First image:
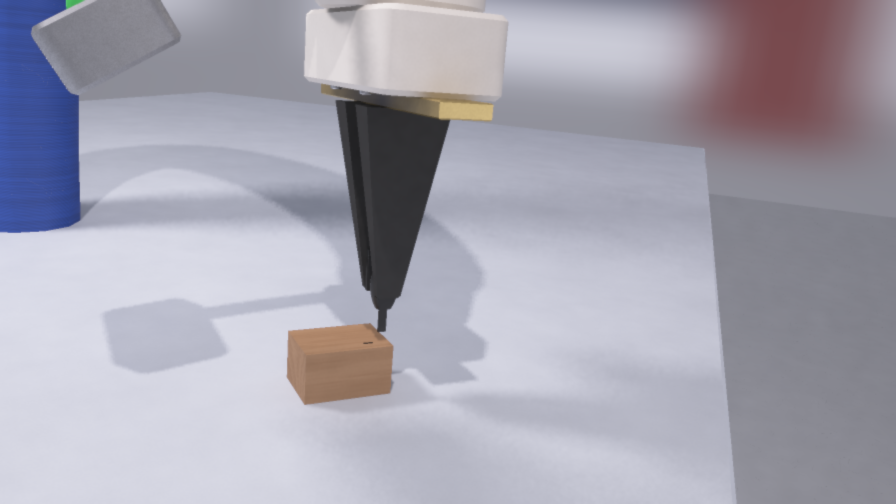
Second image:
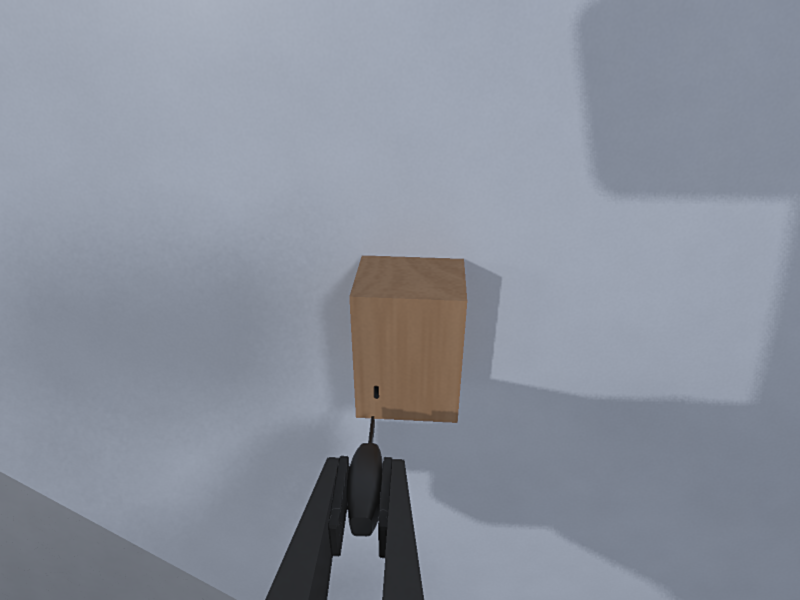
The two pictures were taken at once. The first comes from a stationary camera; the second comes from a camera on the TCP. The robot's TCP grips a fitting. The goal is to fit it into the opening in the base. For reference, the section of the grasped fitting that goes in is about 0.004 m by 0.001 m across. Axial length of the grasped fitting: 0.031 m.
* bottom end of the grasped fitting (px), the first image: [381, 331]
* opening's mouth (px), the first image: [368, 342]
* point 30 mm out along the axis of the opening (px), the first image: [372, 276]
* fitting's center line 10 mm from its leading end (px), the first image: [382, 309]
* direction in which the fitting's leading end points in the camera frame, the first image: [-0.08, 0.97, 0.24]
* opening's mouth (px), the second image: [376, 392]
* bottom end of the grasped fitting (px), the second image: [373, 421]
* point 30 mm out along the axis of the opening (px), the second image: [361, 484]
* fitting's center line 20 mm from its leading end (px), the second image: [366, 483]
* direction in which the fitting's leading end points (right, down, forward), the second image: [0.04, -0.52, 0.85]
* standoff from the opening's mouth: 0.0049 m
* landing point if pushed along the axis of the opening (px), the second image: [375, 408]
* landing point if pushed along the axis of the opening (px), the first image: [380, 342]

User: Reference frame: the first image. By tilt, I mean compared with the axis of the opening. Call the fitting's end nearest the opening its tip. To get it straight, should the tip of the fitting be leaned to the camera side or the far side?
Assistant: Lean it 2° to the far side.

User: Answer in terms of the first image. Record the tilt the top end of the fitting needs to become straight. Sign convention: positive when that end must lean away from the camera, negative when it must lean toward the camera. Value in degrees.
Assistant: -2°

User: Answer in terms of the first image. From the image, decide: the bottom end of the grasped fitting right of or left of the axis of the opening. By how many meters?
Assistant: 0.0054 m right

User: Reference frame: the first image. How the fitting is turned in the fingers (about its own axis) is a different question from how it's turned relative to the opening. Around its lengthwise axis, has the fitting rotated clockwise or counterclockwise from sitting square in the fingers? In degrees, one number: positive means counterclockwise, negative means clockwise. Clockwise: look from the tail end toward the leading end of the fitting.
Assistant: 0

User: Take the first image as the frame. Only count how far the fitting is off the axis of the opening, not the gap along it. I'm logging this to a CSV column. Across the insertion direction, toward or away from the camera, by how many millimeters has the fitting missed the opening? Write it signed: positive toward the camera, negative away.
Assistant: -1.8
